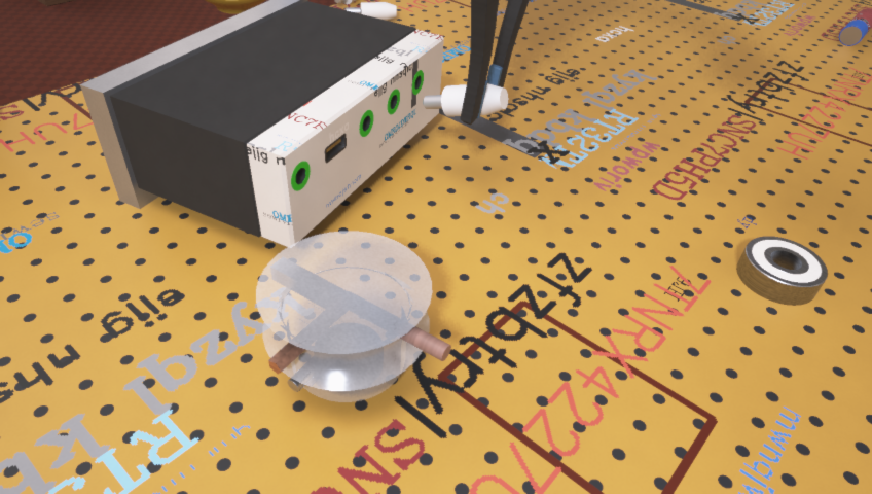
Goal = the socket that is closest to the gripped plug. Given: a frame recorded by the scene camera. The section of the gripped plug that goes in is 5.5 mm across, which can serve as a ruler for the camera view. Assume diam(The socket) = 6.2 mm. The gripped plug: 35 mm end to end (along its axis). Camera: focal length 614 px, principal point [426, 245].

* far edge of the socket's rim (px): [396, 102]
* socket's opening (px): [393, 101]
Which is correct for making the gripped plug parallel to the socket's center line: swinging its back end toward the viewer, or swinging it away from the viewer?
away
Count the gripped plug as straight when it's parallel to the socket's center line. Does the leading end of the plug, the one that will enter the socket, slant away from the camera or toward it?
away
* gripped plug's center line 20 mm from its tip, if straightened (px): [469, 115]
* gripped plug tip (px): [425, 102]
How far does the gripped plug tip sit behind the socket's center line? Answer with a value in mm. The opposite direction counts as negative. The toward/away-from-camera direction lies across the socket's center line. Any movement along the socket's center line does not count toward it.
-1
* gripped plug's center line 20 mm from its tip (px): [468, 100]
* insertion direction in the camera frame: [-0.89, -0.33, 0.32]
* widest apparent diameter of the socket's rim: 15 px
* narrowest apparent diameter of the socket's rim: 6 px
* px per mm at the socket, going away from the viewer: 1.0
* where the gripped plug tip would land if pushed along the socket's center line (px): [394, 93]
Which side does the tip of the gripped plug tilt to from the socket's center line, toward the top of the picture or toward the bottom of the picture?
down
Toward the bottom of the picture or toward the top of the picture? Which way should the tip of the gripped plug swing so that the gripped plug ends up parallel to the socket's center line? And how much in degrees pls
16° up
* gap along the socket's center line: 14 mm
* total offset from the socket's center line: 3 mm
